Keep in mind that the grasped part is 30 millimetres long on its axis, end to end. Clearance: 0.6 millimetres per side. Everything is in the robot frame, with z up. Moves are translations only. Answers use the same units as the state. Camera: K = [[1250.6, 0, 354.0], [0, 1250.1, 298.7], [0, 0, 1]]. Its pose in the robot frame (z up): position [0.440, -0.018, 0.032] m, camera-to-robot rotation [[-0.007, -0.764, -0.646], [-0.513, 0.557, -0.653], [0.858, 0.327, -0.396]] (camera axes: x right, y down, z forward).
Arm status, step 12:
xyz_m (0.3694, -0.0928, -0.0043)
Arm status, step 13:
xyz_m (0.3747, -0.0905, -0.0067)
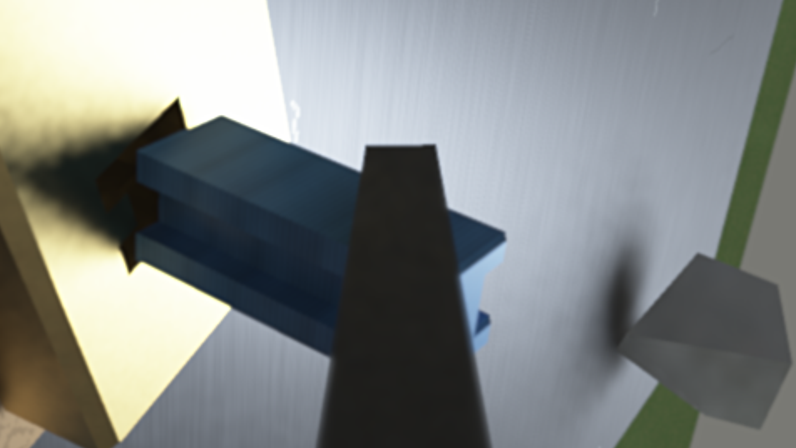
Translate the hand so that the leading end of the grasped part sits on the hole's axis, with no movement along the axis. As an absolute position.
(0.3755, -0.0884, -0.0067)
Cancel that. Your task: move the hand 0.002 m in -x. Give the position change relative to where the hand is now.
(-0.0020, 0.0000, 0.0000)
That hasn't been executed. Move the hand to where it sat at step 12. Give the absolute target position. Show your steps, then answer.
Now at (0.3747, -0.0905, -0.0067)
Move by (-0.0053, -0.0023, 0.0024)
x: 0.3747 - 0.0053 = 0.3694
y: -0.0905 - 0.0023 = -0.0928
z: -0.0067 + 0.0024 = -0.0043
Answer: (0.3694, -0.0928, -0.0043)
